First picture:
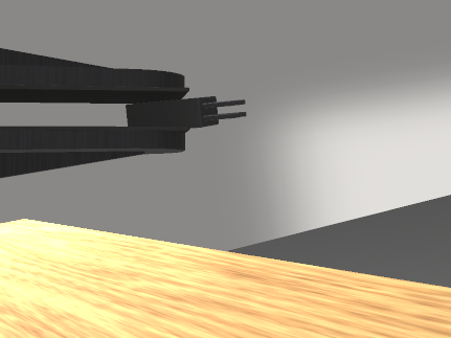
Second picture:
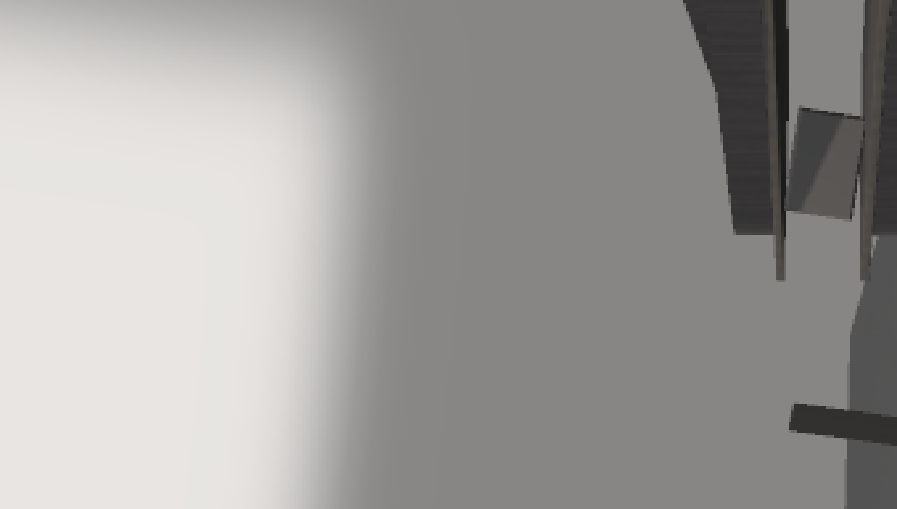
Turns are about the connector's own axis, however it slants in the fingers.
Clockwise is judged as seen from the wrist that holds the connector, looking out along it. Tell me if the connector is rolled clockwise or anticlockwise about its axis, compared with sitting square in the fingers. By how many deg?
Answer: 8 deg clockwise

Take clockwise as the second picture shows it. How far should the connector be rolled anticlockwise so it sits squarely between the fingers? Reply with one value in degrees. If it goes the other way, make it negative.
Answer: 8

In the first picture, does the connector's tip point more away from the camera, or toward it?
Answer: toward

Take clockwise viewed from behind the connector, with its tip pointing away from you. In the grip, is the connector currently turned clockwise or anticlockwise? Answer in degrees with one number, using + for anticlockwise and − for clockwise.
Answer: -8
